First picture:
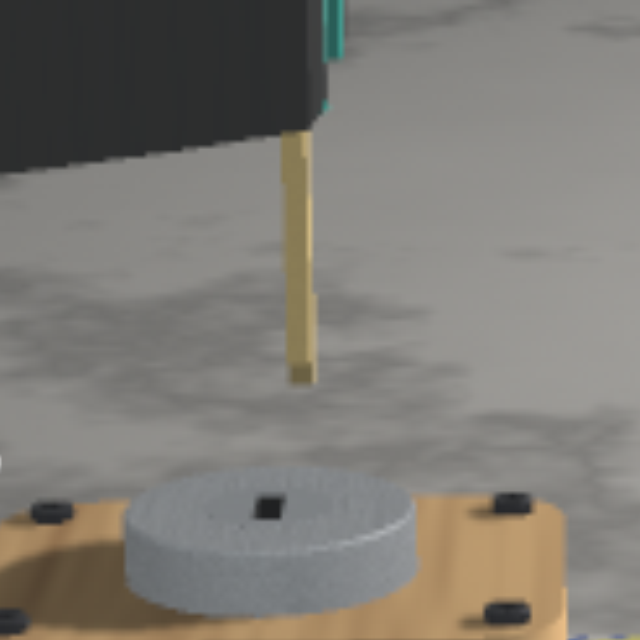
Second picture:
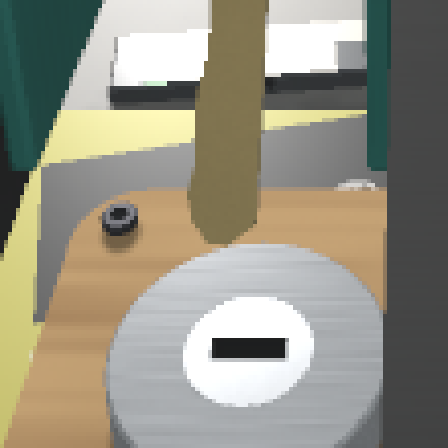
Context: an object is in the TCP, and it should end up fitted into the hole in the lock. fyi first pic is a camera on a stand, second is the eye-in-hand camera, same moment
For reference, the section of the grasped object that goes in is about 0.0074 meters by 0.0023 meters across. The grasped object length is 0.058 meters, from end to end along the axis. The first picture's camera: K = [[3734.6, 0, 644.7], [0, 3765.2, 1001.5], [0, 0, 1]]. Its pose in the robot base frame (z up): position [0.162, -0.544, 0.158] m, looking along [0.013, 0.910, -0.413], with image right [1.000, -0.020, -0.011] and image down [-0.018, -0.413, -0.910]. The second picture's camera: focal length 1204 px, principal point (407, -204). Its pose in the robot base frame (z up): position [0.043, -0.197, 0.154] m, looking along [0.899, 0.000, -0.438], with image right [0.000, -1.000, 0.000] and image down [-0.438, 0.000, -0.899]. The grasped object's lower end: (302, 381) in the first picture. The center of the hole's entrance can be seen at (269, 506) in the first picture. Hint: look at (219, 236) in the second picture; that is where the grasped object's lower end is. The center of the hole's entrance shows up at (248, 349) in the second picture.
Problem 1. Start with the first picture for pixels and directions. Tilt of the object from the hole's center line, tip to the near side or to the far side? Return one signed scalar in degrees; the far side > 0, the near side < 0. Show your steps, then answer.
If it were straight, the object would be seen about 75° from end-on
It's seen about 70° from end-on
Its rear end leans 75 - 70 = 5° to the near side, so its tip points to the far side
=> 5

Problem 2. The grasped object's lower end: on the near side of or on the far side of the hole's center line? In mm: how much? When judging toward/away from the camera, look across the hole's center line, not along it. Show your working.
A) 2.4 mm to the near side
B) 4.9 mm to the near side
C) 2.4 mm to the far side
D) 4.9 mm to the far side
The first picture: tip at (302, 381), hole at (269, 506)
The second picture: tip at (219, 236), hole at (248, 349)
Let g be the gap along the axis, d the offset away from the first picture's camera, and s the offset to the right in the first picture
s ≈ 4.0 mm
In the first picture it looks 12.2 mm out along the axis: 0.96 g + 0.29 d = 12.2
In the second picture it looks -2.0 mm across the axis (right is positive): -0.99 d + 0.1 s = -2.0
Solving: g = 12.0 mm, d = 2.4 mm
=> C

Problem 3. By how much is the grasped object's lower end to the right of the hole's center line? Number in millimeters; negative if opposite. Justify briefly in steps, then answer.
Tip at (302, 381), hole at (269, 506)
Gap along the axis ≈ 12.0 mm
Pushed straight in, it lands at (308, 498)
Its miss has a component of 39.4 px right
Scale that way ≈ 9.95 px/mm
Offset = 39.4 / 9.95 = 4.0 mm
=> 4.0

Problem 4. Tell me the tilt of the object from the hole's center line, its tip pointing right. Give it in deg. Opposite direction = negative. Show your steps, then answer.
Tip at (302, 381)
20 mm back along its center line: (297, 184)
If it were straight, that would be at (292, 179)
The difference has a component of 4.5 px right
At about 10.29 px/mm, that's 4.5 / 10.29 = 0.4 mm
Its rear end leans asin(0.4 / 20) = 1° that way, so its tip points left
=> -1
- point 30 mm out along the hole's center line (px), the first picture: (252, 207)
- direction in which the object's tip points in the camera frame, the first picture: [-0.02, 0.87, 0.49]
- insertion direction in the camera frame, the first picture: [0.01, 0.91, 0.41]
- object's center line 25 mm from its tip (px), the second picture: (226, 34)
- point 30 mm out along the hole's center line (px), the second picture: (230, 124)
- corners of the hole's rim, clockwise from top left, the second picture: (212, 337), (288, 337), (286, 361), (208, 361)
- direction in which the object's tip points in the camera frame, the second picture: [-0.09, 0.91, 0.41]
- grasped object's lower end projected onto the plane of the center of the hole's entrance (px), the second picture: (227, 319)
